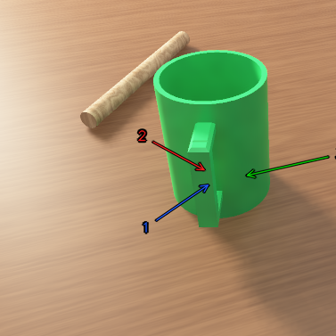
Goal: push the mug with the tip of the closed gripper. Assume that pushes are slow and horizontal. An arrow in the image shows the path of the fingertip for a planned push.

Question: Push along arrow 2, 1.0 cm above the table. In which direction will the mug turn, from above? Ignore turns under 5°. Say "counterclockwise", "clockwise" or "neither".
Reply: neither
